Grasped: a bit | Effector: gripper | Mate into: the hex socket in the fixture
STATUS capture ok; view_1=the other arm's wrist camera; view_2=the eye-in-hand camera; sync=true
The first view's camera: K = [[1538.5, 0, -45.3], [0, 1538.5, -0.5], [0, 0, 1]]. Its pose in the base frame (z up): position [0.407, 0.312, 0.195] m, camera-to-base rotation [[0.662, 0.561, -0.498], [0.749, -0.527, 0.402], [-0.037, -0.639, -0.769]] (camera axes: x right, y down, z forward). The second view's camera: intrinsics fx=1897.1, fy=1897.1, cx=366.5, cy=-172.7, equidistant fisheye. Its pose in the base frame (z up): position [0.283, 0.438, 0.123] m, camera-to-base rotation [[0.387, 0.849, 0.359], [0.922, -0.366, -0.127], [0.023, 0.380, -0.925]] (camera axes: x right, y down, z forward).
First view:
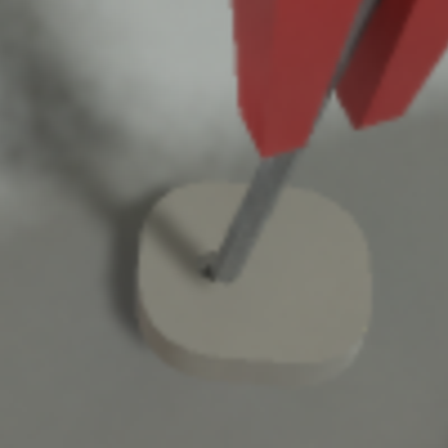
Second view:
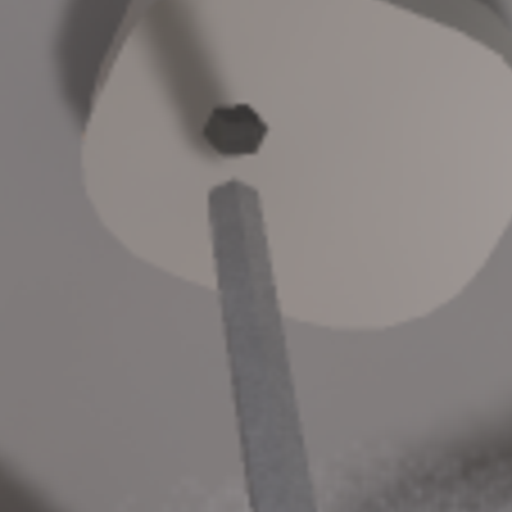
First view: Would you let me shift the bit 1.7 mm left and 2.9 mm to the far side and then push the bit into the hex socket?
No. Tilt the bit's rear end 8° left, pivoting on its tip. Roll it 18° clockwise, as seen from its rear end. Then make that move, and slide it straight in.
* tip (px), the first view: [223, 273]
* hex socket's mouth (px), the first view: [211, 265]
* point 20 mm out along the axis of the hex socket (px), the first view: [226, 186]
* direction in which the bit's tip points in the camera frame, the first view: [-0.11, 0.62, 0.78]
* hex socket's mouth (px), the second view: [235, 130]
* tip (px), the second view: [232, 198]
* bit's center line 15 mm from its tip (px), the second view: [254, 337]
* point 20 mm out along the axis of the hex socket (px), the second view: [223, 297]
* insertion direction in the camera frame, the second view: [-0.02, -0.38, 0.92]
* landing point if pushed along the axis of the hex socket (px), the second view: [234, 170]
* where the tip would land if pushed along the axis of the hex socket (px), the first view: [221, 286]
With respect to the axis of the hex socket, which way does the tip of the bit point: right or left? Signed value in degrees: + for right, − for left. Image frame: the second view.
-8
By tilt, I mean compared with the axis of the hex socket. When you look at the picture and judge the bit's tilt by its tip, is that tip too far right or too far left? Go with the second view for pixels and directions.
The tip is too far left.
